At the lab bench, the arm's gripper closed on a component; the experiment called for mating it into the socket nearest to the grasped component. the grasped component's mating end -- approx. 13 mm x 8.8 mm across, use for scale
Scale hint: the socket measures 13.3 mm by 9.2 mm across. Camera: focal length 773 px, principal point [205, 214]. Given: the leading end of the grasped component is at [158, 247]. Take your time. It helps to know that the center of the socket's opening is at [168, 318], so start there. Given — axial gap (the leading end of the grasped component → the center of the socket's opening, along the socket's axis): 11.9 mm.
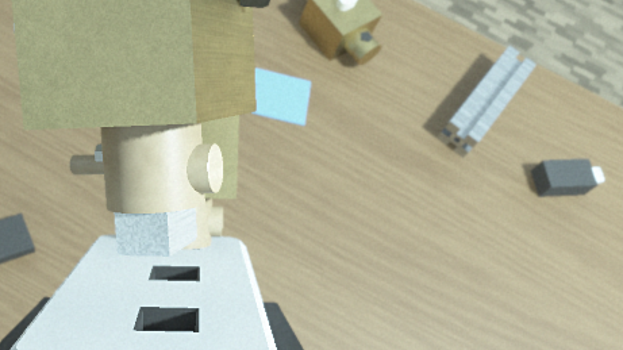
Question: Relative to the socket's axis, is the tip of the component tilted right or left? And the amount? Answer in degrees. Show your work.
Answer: Tip at [158, 247]
30 mm back along its center line: [146, 60]
If it were straight, that would be at [162, 60]
The difference has a component of 15.5 px left
At about 6.38 px/mm, that's 15.5 / 6.38 = 2.4 mm
Its rear end leans asin(2.4 / 30) = 5° that way, so its tip points right
So: Right, 5°
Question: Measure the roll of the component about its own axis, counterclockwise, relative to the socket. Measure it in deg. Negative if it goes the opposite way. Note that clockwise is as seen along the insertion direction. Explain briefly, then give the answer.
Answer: Across its tip, its midline runs from [135, 247] to [182, 247]
Matched to the socket, that would run from [133, 248] to [184, 246]
So it's rolled about 19° clockwise
So: -19
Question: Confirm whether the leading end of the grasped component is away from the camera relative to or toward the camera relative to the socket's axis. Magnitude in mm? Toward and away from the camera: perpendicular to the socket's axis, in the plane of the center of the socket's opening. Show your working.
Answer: Tip at [158, 247], socket at [168, 318]
Gap along the axis ≈ 11.9 mm
Pushed straight in, it lands at [157, 318]
Its miss has a component of 0.3 px away from the camera
Scale that way ≈ 1.66 px/mm
Offset = 0.3 / 1.66 = 0.2 mm
So: Away, 0.2 mm
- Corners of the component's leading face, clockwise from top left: [119, 255], [149, 239], [195, 240], [169, 256]
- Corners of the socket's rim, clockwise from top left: [143, 307], [196, 308], [195, 331], [136, 329]
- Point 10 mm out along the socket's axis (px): [169, 259]
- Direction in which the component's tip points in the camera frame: [0.05, 0.98, 0.17]
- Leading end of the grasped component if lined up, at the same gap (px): [169, 247]
